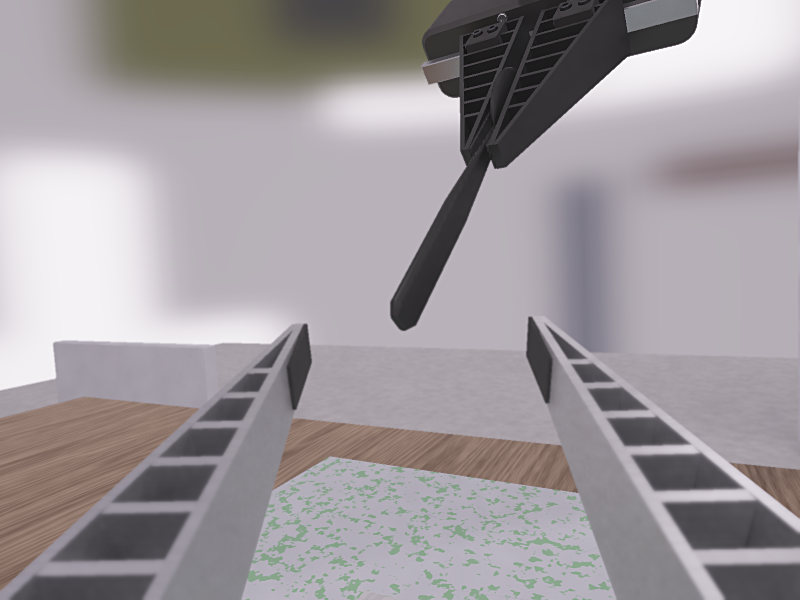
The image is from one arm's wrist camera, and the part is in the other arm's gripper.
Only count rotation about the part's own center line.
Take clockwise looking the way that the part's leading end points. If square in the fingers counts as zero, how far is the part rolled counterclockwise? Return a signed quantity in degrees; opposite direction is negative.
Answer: -5

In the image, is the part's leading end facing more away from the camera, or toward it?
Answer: Toward
